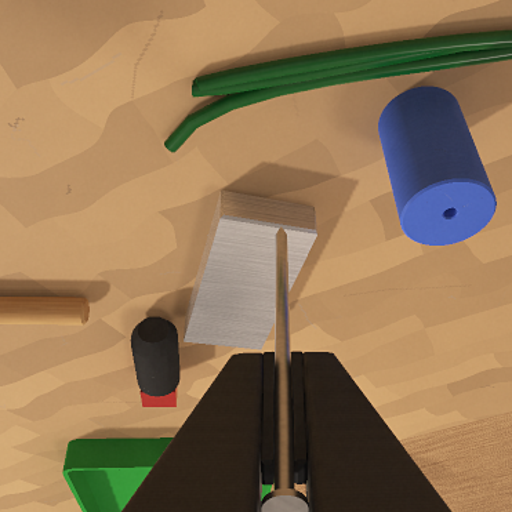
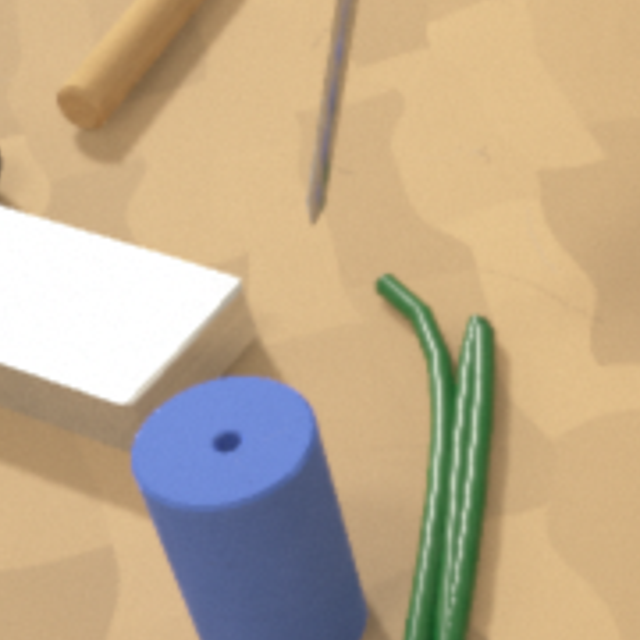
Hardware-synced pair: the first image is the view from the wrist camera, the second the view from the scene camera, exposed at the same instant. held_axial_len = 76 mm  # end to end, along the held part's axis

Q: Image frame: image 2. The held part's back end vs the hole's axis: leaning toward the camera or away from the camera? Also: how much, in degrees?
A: toward, 7 degrees
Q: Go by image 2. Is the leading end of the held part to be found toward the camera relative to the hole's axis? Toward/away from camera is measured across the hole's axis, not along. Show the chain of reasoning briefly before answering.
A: Image 2: tip at [312, 225], hole at [227, 441]
Image 1: tip at [281, 227], hole at [450, 213]
Let g be the gap along the axis, d the offset away from image 2's camera, and s the offset to the right in image 2
s ≈ 18.2 mm
In image 2 it looks 25.1 mm out along the axis: 0.73 g + 0.68 d - 0.04 s = 25.1
In image 1 it looks -38.3 mm across the axis (right is positive): -1.0 d - 0.08 s = -38.3
Solving: g = 1.1 mm, d = 36.8 mm
Answer: no
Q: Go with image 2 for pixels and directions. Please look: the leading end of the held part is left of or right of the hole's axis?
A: right
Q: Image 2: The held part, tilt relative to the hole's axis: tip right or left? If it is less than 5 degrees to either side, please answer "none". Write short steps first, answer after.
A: Tip at [312, 225]
30 mm back along its center line: [340, 46]
If it were straight, that would be at [266, 38]
The difference has a component of 68.0 px right
At about 7.89 px/mm, that's 68.0 / 7.89 = 8.6 mm
Its back end leans asin(8.6 / 30) = 17° that way, so its tip points left
Answer: left
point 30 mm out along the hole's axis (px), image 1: [483, 316]
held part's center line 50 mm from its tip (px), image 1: [283, 372]
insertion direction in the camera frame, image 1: [-0.06, -0.77, 0.63]
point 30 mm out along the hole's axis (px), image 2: [164, 251]
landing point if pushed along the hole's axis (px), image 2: [314, 231]
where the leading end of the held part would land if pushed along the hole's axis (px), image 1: [280, 224]
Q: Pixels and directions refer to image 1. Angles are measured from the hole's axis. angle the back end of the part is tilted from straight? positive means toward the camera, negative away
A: +18°
